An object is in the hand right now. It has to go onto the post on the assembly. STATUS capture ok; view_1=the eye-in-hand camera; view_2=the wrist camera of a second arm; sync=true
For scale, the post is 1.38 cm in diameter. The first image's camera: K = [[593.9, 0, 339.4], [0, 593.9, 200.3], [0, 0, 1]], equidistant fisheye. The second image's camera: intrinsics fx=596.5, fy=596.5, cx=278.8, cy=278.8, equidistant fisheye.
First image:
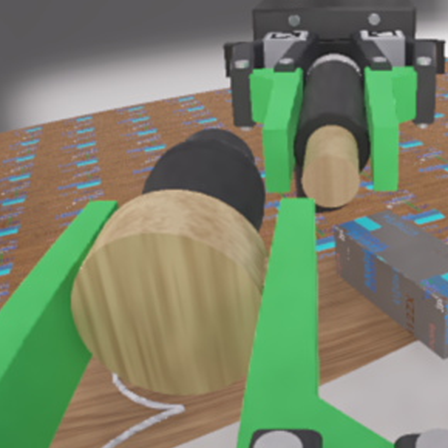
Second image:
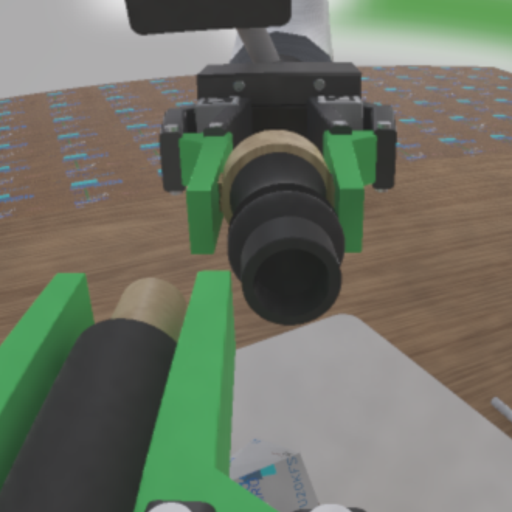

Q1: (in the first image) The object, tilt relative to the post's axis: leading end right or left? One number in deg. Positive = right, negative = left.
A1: -3

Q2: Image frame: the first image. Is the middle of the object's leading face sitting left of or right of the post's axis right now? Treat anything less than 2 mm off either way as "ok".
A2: left

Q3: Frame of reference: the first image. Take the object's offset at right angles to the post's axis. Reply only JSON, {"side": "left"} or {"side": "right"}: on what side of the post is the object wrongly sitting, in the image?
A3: {"side": "left"}

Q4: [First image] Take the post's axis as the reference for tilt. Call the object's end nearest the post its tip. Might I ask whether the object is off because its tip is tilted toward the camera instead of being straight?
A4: No

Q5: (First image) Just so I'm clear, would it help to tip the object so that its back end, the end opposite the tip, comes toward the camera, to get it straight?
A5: No
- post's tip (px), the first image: (330, 181)
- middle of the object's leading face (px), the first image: (215, 166)
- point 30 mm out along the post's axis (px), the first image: (328, 246)
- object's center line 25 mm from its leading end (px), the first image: (200, 213)
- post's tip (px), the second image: (153, 308)
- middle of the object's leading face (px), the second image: (292, 283)
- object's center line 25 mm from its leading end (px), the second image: (283, 231)
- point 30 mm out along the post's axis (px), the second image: (177, 246)
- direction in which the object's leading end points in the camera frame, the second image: [0.06, 0.47, -0.88]
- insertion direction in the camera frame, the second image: [-0.01, 0.46, -0.89]
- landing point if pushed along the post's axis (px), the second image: (292, 285)
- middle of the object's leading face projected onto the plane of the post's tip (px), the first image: (215, 165)

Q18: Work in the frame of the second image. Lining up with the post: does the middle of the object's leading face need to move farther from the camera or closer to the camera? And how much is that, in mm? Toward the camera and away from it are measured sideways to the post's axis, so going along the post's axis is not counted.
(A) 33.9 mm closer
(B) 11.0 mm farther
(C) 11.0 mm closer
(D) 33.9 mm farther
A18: B

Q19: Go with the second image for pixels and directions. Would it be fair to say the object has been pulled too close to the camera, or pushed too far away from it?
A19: pulled

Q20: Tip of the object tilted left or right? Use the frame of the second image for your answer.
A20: Right

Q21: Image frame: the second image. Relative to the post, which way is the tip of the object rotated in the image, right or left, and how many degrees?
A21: Right, 4 degrees
